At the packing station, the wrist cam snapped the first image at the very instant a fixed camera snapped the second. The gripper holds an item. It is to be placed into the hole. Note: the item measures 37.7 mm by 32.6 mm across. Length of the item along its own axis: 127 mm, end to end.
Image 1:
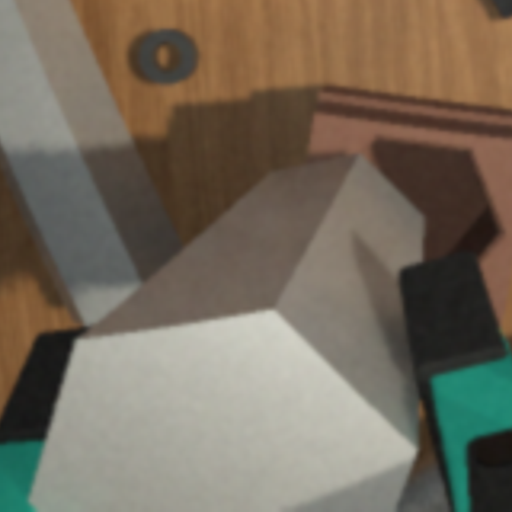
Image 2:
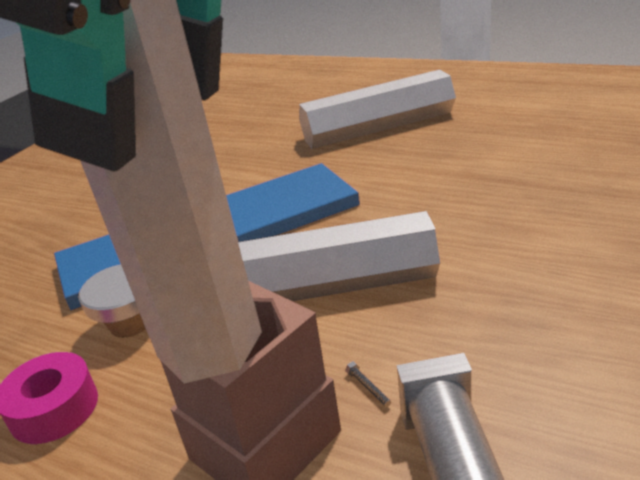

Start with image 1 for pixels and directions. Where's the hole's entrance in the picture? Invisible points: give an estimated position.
(409, 222)
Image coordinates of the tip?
(333, 236)
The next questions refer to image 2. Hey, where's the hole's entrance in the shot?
(234, 327)
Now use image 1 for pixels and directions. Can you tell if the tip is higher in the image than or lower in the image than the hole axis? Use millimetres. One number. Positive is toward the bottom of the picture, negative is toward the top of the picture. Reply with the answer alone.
2.1
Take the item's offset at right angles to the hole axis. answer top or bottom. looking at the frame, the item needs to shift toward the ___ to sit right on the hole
top
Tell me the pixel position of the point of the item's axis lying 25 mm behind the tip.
(322, 262)
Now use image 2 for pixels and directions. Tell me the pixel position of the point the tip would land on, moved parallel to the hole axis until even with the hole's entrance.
(212, 354)
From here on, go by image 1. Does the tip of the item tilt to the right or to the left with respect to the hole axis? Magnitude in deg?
1 degree right
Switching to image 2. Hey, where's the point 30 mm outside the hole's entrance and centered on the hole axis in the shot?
(218, 262)
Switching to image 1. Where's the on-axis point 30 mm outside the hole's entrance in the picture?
(410, 251)
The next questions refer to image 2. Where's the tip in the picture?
(209, 344)
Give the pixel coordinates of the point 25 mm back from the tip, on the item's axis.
(192, 289)
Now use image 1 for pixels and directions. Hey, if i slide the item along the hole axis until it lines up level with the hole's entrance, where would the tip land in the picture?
(335, 232)
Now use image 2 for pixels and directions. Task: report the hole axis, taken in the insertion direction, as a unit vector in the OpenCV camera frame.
[0.12, 0.83, 0.54]
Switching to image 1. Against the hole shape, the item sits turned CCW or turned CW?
CCW
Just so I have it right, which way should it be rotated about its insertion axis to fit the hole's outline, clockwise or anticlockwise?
Clockwise
